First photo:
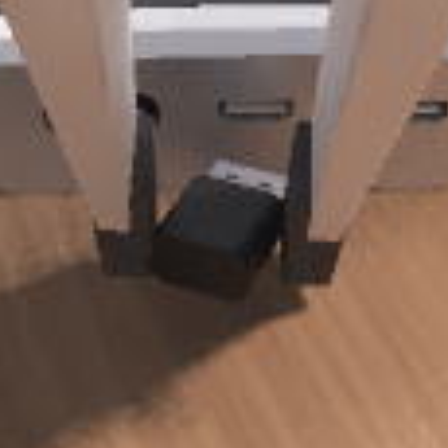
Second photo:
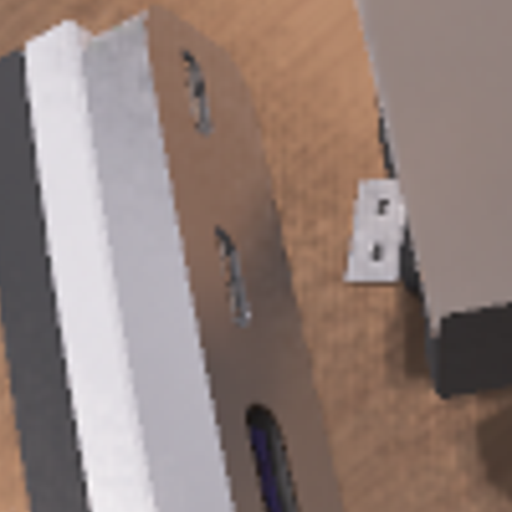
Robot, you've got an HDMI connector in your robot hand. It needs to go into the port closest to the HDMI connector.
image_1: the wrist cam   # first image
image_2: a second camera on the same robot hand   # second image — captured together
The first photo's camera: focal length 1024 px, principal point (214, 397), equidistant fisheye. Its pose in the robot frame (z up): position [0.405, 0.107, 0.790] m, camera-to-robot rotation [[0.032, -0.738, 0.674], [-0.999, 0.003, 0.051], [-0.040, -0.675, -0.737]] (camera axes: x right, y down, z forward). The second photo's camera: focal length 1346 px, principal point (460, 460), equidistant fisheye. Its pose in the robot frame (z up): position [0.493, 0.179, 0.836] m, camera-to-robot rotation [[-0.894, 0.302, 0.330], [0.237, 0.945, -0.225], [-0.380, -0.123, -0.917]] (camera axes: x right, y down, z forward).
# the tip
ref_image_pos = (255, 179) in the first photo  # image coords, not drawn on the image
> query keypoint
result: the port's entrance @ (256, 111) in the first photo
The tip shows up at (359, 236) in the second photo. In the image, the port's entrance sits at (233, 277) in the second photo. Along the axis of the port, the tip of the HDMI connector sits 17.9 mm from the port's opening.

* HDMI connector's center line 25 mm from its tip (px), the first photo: (201, 259)
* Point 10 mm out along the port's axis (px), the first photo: (256, 140)
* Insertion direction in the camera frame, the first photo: [0.03, -0.74, 0.67]
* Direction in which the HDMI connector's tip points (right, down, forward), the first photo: [0.37, -0.67, 0.65]
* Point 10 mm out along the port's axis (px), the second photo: (296, 251)
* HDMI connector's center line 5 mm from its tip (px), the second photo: (392, 234)
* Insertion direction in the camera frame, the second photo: [-0.89, 0.30, 0.33]
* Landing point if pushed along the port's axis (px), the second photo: (245, 284)
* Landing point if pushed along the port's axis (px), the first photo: (255, 125)
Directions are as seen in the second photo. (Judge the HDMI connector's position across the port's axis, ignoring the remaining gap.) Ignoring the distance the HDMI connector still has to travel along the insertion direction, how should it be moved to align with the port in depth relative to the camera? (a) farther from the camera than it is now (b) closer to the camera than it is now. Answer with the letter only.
b
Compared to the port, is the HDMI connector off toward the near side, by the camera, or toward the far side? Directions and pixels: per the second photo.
Toward the far side, 2.8 mm.
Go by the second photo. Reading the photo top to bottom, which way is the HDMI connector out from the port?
Toward the bottom
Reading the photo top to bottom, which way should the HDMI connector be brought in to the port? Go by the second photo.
Toward the top
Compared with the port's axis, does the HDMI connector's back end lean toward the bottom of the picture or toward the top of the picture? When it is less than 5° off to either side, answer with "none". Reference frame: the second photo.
Down
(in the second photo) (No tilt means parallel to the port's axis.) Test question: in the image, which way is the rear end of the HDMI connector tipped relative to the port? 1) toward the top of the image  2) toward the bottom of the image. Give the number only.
2
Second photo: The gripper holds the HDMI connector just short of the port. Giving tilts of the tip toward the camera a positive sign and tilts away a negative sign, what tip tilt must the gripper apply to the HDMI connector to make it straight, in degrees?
+11°
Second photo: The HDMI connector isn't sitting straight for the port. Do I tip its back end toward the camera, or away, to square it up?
Away
